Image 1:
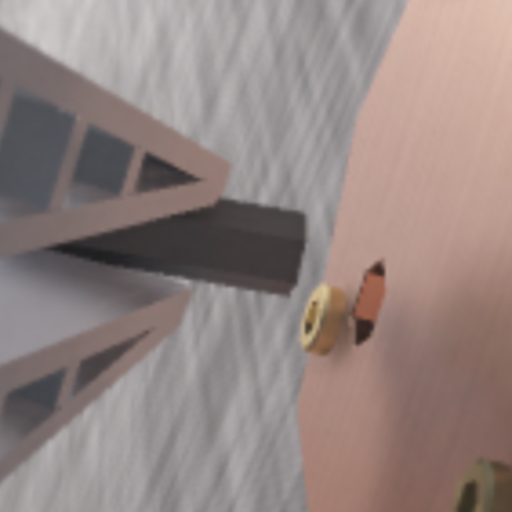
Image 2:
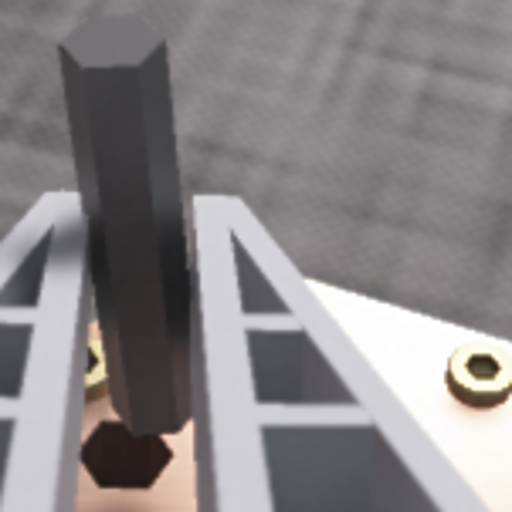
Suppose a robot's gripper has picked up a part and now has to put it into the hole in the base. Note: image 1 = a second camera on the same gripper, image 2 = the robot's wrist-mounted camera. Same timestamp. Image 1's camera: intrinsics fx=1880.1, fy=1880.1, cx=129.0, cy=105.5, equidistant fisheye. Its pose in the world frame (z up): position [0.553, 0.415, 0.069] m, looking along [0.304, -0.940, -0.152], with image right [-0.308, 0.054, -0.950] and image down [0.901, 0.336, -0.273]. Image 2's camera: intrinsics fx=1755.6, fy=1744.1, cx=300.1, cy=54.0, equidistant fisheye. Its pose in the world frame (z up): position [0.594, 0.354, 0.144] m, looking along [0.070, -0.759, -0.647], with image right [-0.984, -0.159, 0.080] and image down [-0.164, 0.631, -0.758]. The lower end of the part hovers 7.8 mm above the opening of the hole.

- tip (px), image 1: (297, 255)
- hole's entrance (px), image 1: (367, 303)
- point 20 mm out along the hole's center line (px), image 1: (157, 246)
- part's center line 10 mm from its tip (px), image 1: (187, 235)
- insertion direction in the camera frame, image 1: [0.95, 0.27, 0.15]
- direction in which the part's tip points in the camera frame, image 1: [0.98, 0.18, 0.04]
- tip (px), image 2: (157, 406)
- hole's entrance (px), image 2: (125, 454)
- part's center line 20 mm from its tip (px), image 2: (134, 228)
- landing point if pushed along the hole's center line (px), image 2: (155, 460)
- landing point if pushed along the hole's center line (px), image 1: (378, 277)

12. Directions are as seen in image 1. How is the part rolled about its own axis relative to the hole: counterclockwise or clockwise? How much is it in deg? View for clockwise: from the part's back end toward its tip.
0 deg

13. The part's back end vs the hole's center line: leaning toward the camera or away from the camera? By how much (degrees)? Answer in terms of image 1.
away, 7 deg

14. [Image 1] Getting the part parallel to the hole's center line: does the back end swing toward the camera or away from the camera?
toward

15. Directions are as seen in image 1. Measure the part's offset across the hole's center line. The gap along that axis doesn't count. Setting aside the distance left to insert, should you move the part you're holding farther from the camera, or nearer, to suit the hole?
Farther

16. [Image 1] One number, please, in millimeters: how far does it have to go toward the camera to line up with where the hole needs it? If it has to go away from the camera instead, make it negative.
-1.1 mm

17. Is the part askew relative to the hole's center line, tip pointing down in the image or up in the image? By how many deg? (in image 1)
up, 5 deg

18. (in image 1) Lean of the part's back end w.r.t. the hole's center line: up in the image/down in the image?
down

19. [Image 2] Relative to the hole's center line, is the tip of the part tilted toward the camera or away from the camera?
toward
